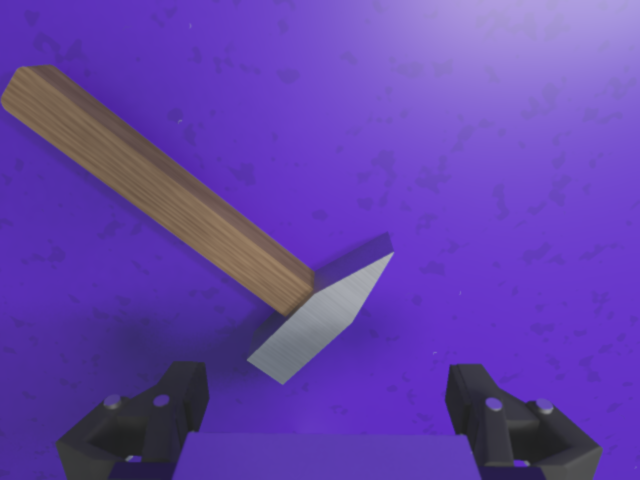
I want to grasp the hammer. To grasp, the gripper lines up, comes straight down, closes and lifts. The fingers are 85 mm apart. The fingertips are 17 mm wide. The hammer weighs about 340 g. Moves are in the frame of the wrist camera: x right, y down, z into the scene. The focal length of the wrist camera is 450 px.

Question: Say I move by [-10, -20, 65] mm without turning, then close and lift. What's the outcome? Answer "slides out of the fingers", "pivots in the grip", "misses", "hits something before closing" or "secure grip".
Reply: secure grip

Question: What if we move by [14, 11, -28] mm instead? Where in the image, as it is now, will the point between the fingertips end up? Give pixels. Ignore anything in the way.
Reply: [376, 448]

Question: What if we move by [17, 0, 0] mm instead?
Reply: [373, 381]

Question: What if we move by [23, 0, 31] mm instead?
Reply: [380, 358]

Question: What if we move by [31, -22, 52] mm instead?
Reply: [390, 299]

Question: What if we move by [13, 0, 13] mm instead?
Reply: [360, 370]

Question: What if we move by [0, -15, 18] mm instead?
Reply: [326, 329]

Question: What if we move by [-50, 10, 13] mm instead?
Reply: [196, 396]
